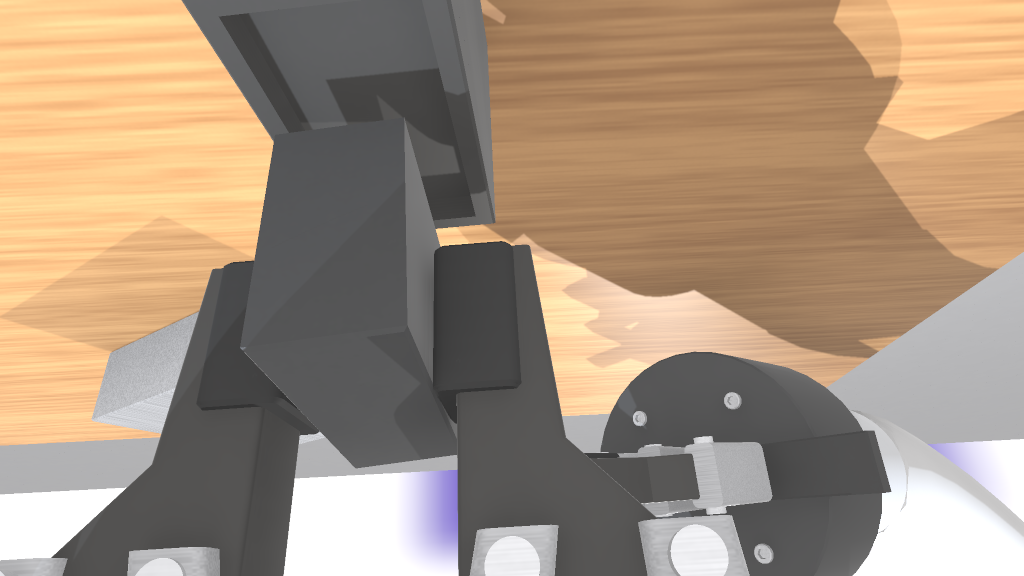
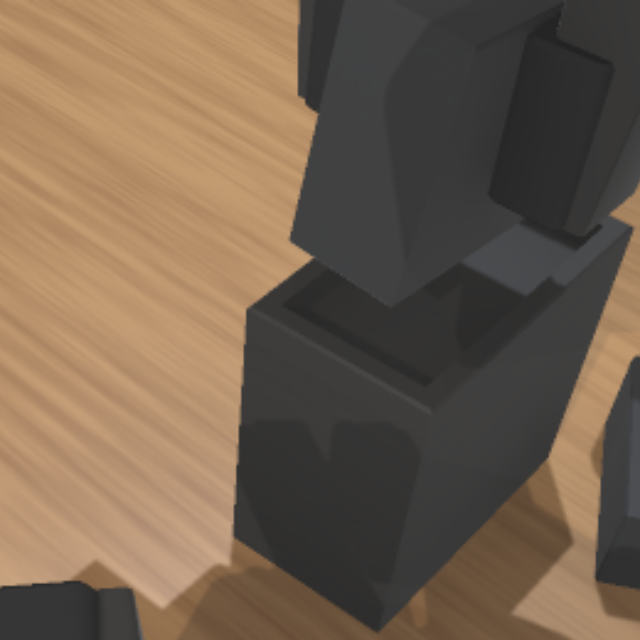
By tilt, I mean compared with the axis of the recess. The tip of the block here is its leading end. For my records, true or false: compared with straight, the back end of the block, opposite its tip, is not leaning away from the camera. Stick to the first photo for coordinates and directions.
True

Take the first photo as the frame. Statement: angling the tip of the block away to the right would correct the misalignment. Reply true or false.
true

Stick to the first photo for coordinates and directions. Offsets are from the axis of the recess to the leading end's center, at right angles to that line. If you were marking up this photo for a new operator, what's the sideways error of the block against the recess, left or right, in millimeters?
Right, 1.1 mm

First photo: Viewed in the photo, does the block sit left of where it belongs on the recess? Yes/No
No

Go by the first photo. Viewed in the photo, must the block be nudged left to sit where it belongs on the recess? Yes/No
Yes

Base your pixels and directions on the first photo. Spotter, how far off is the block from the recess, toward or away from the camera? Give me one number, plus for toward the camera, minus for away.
-6.0 mm

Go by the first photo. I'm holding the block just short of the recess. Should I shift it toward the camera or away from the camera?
I should shift it toward the camera.

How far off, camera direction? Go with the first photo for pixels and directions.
6.0 mm too far from the camera.
